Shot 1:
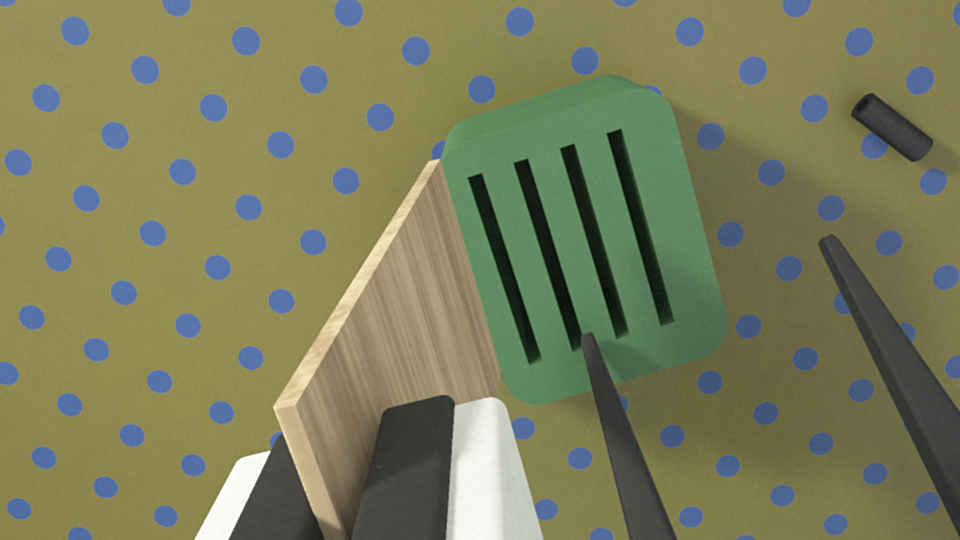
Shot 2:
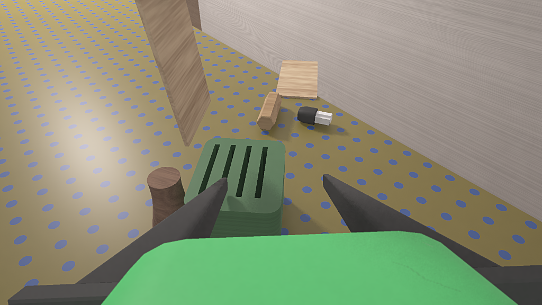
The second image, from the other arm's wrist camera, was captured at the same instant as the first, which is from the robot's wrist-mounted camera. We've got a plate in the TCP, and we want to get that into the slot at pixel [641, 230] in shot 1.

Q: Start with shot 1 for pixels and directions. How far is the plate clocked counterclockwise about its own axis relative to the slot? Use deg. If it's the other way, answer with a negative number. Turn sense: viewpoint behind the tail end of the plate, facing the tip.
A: -3
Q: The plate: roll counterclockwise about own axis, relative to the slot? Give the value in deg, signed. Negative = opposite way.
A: -3
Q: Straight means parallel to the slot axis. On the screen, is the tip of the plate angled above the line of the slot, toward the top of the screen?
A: Yes
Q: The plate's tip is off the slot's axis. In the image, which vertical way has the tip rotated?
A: Up
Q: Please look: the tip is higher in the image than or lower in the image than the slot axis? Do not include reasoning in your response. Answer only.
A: lower
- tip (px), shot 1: (466, 270)
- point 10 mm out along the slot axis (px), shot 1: (649, 241)
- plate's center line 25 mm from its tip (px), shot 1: (451, 318)
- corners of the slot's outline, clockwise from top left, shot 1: (606, 133), (621, 128), (674, 321), (660, 326)
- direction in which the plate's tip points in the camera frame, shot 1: [0.09, -0.34, 0.94]
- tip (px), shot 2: (199, 121)
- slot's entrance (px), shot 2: (261, 170)
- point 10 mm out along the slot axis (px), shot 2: (261, 157)
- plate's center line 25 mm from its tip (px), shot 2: (188, 84)
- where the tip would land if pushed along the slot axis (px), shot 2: (204, 156)
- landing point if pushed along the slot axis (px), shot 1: (468, 238)
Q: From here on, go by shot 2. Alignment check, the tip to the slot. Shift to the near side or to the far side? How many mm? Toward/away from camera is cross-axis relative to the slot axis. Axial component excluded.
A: 18.6 mm to the near side
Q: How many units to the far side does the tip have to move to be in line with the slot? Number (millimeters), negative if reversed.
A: -18.6
